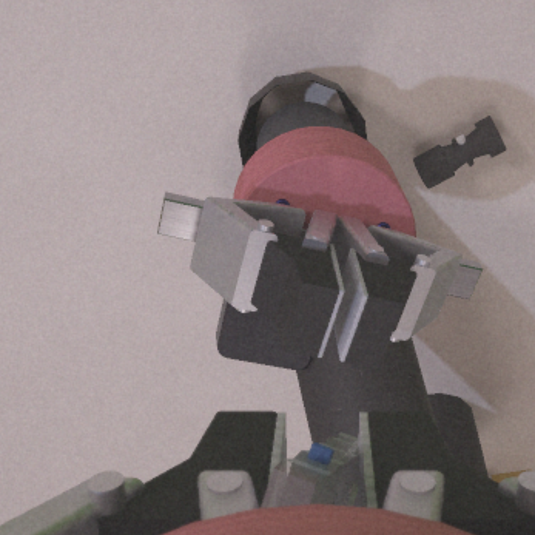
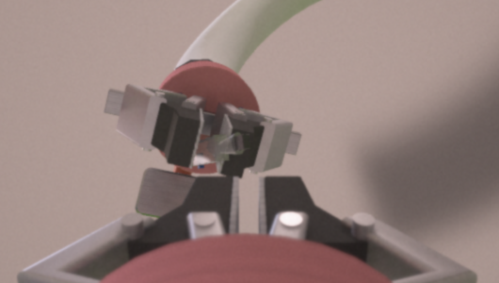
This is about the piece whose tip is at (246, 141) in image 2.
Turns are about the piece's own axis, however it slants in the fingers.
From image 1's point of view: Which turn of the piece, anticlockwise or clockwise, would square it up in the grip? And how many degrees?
18° anticlockwise
